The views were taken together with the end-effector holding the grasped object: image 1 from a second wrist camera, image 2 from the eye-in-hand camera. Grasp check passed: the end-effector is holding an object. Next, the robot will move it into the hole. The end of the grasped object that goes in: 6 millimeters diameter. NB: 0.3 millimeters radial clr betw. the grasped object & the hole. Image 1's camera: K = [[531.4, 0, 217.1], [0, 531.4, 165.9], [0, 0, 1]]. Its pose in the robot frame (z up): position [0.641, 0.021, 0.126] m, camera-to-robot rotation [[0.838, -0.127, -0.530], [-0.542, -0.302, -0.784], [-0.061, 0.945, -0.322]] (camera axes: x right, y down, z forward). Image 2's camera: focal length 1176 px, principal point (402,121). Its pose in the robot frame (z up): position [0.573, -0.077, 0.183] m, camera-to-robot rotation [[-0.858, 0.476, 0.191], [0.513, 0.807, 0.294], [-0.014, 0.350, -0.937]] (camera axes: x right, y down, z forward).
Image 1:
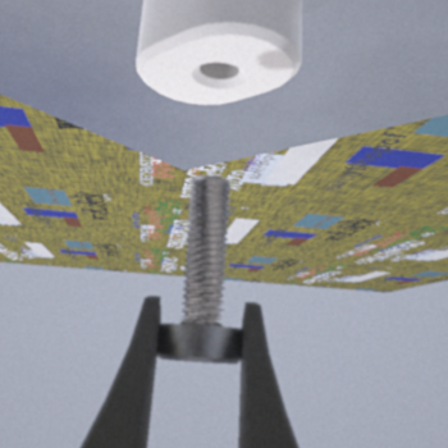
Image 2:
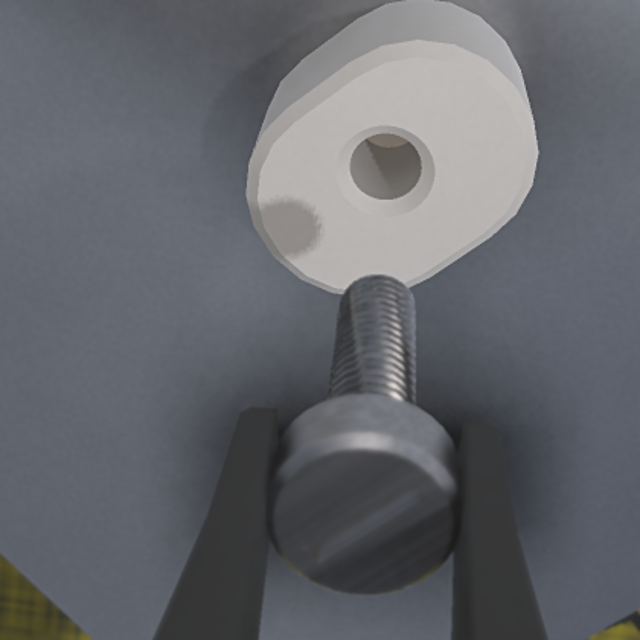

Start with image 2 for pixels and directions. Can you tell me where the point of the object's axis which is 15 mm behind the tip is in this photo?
(370,421)
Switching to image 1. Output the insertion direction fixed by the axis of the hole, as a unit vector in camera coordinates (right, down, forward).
[0.06, -0.94, 0.32]
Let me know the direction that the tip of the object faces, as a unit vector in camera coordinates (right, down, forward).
[0.06, -0.94, 0.32]
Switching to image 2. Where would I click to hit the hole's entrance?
(385,172)
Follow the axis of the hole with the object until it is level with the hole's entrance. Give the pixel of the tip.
(384,203)
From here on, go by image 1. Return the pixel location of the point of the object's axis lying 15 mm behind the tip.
(203,285)
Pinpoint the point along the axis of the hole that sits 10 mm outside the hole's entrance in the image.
(215,132)
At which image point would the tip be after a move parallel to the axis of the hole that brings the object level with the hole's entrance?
(218,66)
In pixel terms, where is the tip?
(211,180)
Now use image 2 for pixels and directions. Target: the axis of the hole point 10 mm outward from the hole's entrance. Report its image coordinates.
(382,219)
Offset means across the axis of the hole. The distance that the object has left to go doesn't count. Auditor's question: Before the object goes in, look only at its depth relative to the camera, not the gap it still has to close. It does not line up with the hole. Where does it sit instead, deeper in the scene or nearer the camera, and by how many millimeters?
Deeper in the scene, 3.2 mm
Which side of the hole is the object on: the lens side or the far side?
the far side
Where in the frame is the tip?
(377,306)
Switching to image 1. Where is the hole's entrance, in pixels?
(219,76)
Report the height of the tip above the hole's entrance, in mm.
18.9
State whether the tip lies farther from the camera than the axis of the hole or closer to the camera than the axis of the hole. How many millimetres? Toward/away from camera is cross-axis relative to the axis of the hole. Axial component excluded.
3.2 mm closer
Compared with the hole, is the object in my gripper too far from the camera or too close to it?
It's too close to the camera.
